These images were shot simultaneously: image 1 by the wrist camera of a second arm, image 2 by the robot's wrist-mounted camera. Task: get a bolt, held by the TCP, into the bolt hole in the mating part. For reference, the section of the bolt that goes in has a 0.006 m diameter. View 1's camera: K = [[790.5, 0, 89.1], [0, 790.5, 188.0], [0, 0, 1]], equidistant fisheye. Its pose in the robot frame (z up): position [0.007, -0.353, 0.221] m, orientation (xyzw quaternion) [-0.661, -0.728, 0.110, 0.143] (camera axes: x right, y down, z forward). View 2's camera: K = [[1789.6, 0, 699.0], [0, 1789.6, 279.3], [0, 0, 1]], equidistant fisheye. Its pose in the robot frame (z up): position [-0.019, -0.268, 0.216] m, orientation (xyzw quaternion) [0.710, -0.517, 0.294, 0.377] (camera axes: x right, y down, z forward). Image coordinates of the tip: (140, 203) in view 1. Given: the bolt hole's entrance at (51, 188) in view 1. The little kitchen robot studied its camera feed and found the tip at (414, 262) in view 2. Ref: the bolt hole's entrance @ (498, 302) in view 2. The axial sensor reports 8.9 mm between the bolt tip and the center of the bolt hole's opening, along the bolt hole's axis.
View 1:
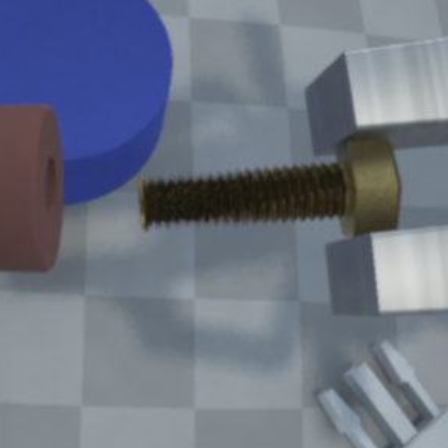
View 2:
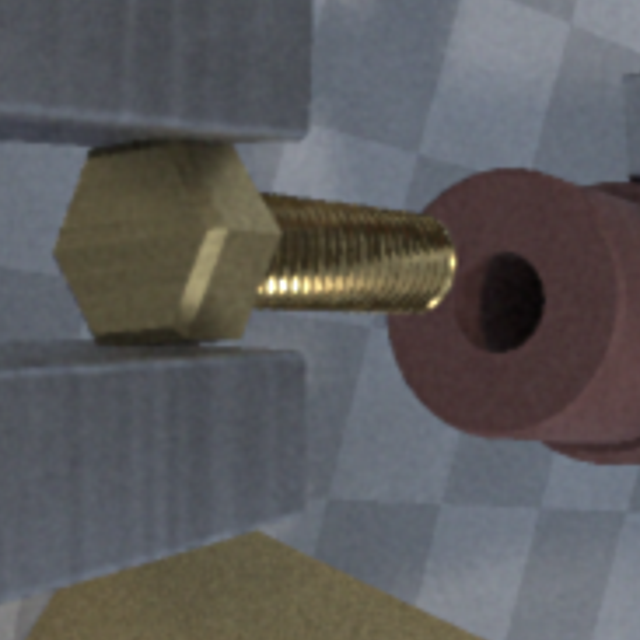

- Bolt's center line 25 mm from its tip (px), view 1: (386, 187)
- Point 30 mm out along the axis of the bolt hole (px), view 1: (351, 188)
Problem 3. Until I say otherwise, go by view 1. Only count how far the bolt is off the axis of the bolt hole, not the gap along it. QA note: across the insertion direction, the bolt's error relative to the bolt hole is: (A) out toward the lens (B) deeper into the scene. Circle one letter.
B
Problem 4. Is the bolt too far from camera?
Yes
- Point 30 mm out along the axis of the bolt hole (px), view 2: (198, 246)
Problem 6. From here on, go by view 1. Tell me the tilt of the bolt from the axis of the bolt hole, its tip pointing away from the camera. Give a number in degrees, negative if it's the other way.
-1
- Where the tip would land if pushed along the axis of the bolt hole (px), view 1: (52, 203)
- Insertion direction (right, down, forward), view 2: [0.37, 0.10, 0.92]
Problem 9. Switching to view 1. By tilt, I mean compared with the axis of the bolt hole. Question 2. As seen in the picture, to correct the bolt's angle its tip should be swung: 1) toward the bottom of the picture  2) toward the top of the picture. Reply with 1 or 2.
2
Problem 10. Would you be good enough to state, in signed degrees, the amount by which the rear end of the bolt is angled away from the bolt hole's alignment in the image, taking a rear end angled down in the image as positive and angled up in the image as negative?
-4°
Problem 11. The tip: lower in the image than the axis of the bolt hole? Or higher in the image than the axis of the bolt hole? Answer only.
Lower
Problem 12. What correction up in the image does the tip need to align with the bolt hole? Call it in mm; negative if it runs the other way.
1.5
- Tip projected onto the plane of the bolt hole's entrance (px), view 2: (489, 278)
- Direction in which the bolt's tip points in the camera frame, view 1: [-0.99, 0.07, 0.11]
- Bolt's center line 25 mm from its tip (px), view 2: (132, 241)
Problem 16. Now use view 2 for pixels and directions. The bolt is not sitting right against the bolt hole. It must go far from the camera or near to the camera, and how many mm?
Near to the camera, by 1.0 mm.
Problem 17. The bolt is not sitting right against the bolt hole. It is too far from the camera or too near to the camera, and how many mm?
Too far from the camera, by 1.0 mm.
